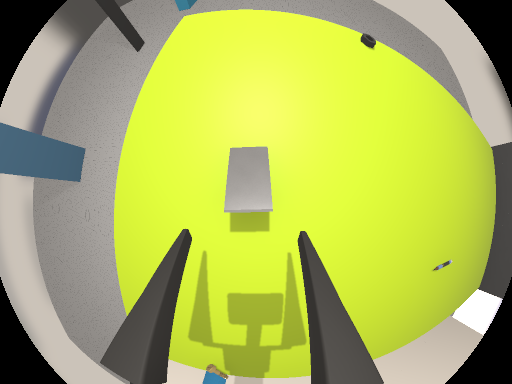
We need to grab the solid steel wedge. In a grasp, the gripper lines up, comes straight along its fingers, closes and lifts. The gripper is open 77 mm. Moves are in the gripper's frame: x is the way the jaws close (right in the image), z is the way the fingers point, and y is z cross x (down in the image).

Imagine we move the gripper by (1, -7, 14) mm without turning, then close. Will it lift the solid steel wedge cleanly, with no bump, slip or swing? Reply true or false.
false
